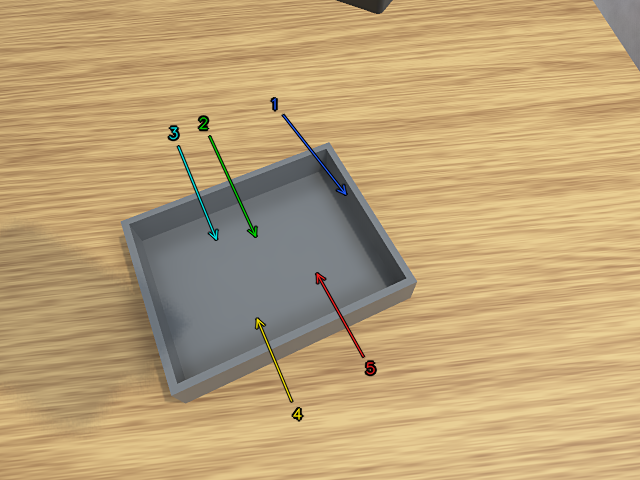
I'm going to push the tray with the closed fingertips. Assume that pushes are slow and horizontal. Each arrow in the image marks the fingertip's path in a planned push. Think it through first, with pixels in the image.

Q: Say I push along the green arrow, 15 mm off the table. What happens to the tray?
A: Center of mass: (265, 262)
Path: (209, 136) to (255, 236)
Looking along the push, its line passes 1 mm left of the center of mass.
That leaves almost no lever to turn it.
Answer: It slides along with almost no turn.
